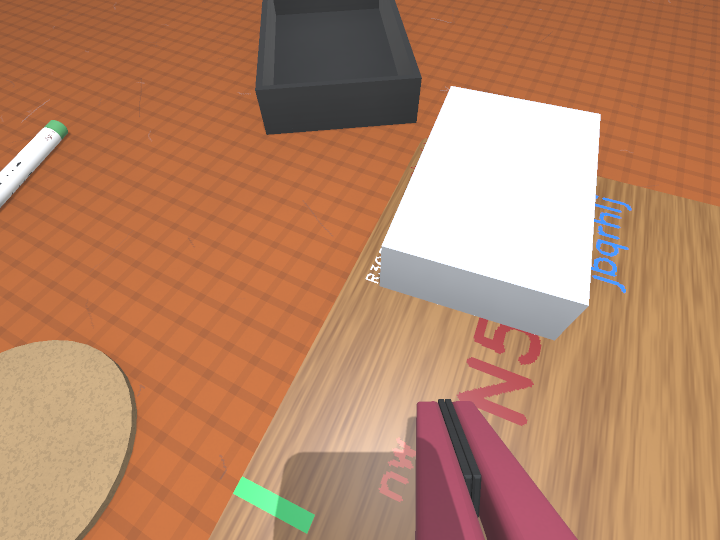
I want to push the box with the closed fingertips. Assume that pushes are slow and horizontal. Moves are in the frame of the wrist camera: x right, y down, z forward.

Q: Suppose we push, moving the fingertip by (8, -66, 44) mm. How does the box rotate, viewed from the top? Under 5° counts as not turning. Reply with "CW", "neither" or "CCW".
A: CW

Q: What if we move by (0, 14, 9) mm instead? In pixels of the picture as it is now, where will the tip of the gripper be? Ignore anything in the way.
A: (437, 445)

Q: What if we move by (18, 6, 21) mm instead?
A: (478, 410)

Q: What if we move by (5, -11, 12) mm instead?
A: (449, 372)

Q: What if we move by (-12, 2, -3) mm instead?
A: (406, 423)

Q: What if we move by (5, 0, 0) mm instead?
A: (460, 414)
